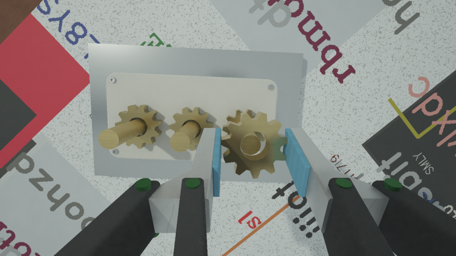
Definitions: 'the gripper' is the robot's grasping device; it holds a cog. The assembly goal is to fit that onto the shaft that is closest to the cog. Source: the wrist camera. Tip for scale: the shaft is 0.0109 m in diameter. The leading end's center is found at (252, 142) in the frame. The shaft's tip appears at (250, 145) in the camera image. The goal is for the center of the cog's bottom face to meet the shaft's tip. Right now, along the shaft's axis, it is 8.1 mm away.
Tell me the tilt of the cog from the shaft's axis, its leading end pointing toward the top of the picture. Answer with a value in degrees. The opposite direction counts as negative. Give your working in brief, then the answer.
Leading end at (252, 142)
10 mm back along its center line: (255, 146)
If it were straight, that would be at (254, 146)
The difference has a component of 0.3 px toward the top of the picture
At about 2.11 px/mm, that's 0.3 / 2.11 = 0.1 mm
Its back end leans asin(0.1 / 10) = 1° that way, so its leading end points toward the bottom of the picture
Answer: -1
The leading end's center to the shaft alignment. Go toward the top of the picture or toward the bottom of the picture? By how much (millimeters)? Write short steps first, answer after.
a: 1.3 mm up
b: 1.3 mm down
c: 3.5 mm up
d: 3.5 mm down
Leading end at (252, 142), shaft at (250, 145)
Gap along the axis ≈ 8.1 mm
Pushed straight on, it lands at (250, 138)
Its miss has a component of 6.4 px toward the top of the picture
Scale that way ≈ 1.81 px/mm
Offset = 6.4 / 1.81 = 3.5 mm
Answer: d
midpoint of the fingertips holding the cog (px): (252, 141)
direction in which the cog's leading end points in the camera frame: [-0.05, -0.15, 0.99]
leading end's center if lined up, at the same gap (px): (252, 148)
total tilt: 2°
